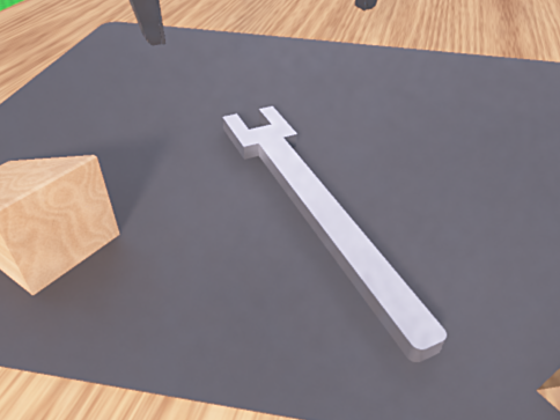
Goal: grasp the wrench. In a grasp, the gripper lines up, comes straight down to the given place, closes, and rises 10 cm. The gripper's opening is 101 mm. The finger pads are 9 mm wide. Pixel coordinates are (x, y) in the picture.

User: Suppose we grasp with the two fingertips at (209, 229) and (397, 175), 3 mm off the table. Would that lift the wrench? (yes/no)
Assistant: yes
